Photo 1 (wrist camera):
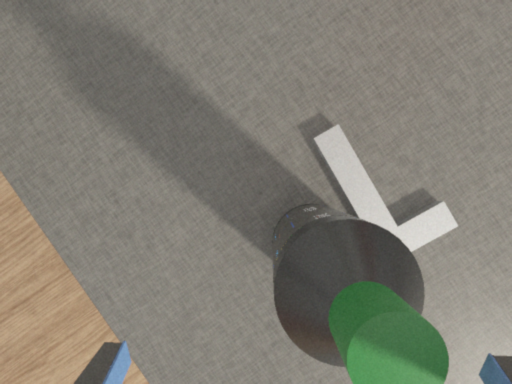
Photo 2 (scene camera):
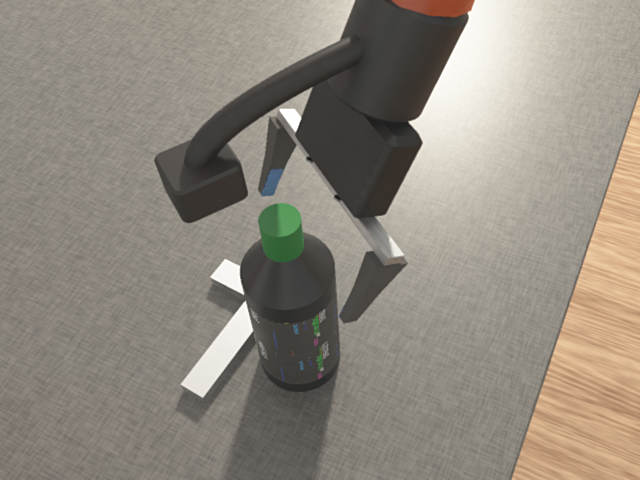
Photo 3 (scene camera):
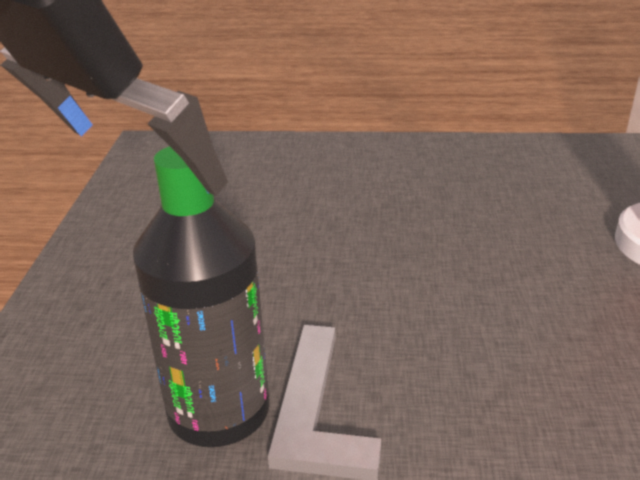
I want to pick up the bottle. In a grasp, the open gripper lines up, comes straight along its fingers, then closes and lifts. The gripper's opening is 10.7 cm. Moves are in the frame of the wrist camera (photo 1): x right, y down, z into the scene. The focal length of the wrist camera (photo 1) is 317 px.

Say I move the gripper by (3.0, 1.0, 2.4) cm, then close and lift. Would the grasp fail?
Yes

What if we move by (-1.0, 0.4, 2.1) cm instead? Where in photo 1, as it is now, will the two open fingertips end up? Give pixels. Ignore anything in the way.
(124, 335) and (414, 344)
